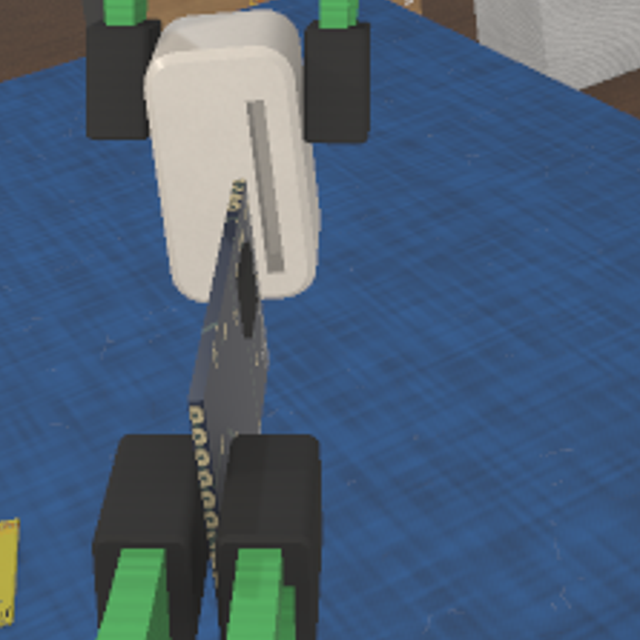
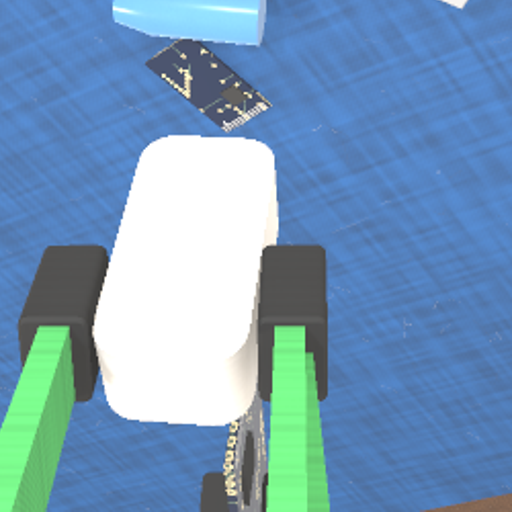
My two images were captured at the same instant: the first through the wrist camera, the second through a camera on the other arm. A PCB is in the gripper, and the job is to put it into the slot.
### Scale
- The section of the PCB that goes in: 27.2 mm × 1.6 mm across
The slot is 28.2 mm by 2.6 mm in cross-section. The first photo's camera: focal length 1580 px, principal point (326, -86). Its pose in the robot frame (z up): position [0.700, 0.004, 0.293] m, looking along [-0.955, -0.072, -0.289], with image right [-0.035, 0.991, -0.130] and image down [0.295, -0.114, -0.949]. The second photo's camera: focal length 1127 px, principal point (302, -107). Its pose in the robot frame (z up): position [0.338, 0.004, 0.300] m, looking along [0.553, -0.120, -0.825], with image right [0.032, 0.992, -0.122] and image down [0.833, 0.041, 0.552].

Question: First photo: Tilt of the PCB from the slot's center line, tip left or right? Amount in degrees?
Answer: right, 0.1 deg
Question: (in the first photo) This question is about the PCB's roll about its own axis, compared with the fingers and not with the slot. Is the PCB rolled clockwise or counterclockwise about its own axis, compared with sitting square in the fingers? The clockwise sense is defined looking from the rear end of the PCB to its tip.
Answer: counterclockwise
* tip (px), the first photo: (251, 271)
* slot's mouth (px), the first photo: (265, 188)
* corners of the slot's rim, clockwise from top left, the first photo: (245, 101), (263, 100), (285, 272), (267, 273)
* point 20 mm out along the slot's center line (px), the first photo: (255, 256)
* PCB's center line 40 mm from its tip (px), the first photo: (221, 457)
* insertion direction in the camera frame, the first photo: [0.04, -0.29, 0.96]
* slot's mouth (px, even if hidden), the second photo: (231, 298)
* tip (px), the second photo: (240, 388)
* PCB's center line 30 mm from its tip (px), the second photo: (250, 484)
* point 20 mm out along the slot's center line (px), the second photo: (239, 374)
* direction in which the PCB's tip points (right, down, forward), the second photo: [-0.03, -0.84, -0.55]
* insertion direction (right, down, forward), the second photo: [-0.03, -0.83, -0.55]
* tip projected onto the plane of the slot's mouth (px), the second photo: (230, 298)
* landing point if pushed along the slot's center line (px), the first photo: (264, 188)
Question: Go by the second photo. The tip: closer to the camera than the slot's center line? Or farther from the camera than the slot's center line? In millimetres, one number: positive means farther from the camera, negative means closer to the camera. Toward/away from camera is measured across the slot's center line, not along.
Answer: 0.0
